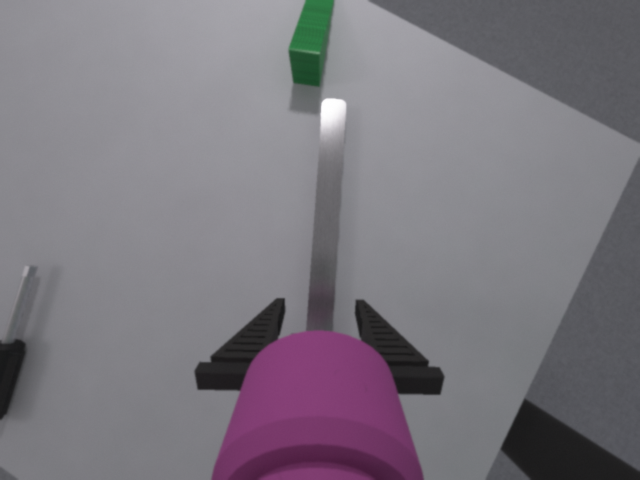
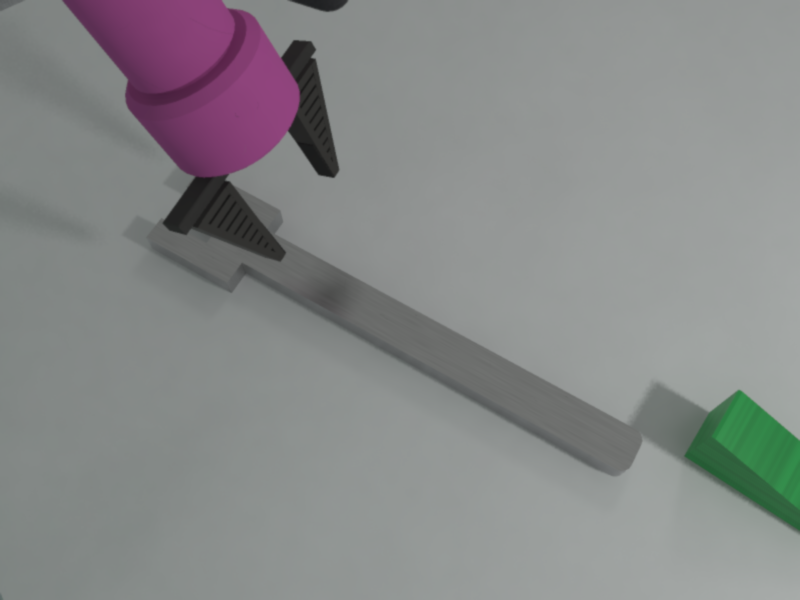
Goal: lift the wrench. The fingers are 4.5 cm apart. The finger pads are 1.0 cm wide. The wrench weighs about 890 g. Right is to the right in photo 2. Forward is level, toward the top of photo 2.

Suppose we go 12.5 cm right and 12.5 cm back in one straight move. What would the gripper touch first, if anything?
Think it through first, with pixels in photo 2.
Path of the gripper's tip: (302, 213) to (589, 477)
Height above the table: 8.6 cm to 8.6 cm
Nothing is in the way.
Answer: Nothing
